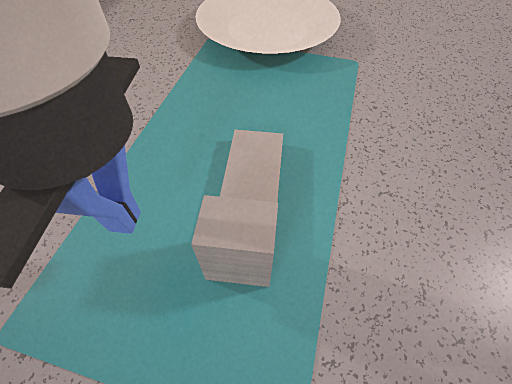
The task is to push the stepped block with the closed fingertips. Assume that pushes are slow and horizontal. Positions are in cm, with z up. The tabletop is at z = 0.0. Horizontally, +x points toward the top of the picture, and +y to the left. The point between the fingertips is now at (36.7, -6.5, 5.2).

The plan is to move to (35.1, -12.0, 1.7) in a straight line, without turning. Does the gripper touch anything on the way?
Yes
